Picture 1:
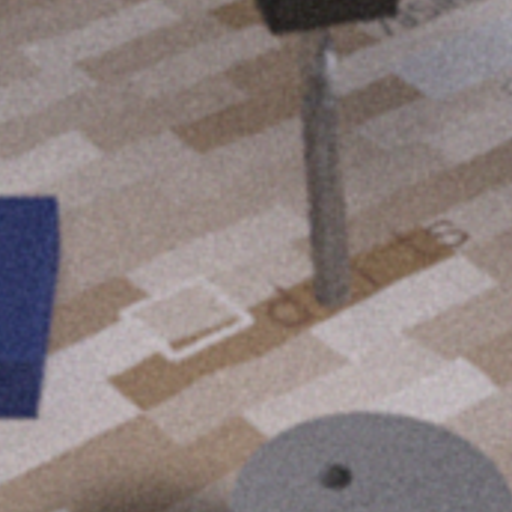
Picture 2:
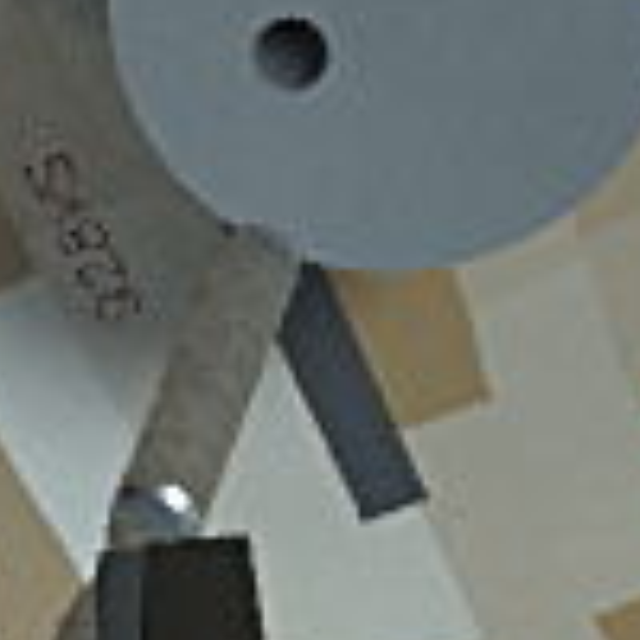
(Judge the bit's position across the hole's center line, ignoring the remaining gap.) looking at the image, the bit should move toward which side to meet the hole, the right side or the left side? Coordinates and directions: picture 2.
the right side
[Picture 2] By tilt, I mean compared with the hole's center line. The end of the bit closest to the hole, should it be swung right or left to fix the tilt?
It should be swung left.
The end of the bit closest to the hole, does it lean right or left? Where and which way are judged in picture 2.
It leans right.
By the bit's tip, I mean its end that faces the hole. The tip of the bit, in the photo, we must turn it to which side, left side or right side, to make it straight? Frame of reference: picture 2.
left
